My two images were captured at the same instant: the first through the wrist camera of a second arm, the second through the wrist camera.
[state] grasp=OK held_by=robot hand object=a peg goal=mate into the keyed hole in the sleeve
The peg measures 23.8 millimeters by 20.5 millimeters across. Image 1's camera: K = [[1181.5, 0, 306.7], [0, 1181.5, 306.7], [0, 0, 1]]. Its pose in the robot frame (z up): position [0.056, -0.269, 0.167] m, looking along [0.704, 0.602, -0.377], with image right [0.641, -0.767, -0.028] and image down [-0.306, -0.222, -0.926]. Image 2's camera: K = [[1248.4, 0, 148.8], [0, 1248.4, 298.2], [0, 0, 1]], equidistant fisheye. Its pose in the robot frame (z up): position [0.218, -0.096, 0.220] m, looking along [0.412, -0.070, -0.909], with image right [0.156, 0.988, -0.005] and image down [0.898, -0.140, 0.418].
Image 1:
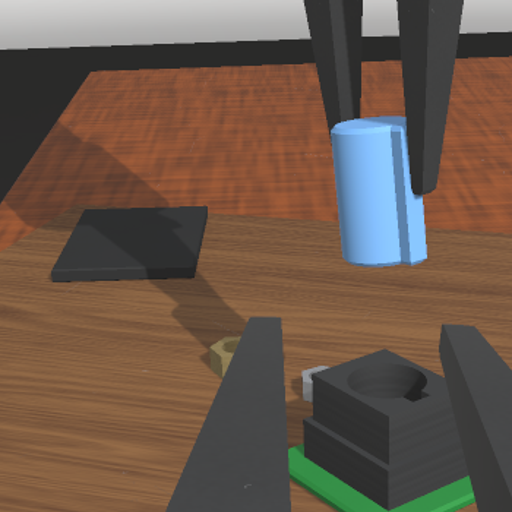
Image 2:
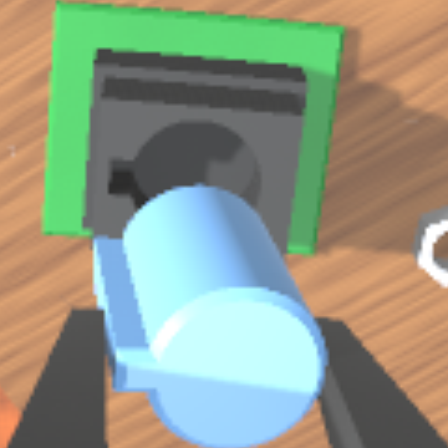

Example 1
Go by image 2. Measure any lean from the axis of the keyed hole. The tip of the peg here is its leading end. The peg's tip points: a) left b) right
a

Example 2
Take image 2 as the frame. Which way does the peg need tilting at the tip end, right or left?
Right

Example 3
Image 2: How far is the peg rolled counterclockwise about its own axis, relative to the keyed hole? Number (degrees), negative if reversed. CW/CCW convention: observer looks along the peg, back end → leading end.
1

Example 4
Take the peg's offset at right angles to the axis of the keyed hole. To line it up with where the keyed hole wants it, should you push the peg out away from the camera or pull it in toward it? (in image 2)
Push out

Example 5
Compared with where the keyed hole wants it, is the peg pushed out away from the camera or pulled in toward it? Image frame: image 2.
Pulled in

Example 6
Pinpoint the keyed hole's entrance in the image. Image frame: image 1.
[386, 380]

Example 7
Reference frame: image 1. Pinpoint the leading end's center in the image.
[383, 257]

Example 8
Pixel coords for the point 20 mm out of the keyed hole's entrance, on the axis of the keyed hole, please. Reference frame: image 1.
[386, 311]

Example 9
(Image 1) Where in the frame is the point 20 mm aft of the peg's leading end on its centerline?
[376, 179]

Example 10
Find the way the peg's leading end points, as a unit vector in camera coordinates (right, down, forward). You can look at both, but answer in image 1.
[0.10, 0.95, 0.29]

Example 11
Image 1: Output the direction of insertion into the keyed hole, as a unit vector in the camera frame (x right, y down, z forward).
[0.03, 0.93, 0.38]

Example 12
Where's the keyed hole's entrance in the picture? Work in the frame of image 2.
[195, 183]

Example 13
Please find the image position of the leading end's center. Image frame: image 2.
[193, 254]

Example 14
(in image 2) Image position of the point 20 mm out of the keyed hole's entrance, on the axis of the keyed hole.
[199, 228]

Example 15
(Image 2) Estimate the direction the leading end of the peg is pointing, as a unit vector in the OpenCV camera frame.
[-0.11, -0.42, 0.90]

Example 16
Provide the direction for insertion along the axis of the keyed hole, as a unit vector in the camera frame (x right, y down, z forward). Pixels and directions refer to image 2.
[0.01, -0.42, 0.91]

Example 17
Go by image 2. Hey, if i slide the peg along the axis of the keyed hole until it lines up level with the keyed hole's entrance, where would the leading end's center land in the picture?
[187, 168]

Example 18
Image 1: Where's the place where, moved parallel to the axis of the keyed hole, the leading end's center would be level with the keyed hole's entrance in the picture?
[383, 385]

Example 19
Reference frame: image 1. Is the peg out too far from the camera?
No

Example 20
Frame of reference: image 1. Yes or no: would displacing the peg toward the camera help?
No
